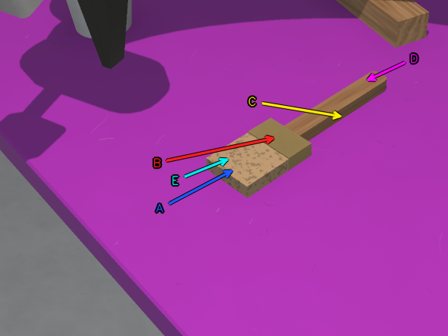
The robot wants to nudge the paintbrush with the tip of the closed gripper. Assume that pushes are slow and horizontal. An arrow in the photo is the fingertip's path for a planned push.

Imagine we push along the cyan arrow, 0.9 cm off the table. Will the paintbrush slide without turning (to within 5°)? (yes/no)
yes
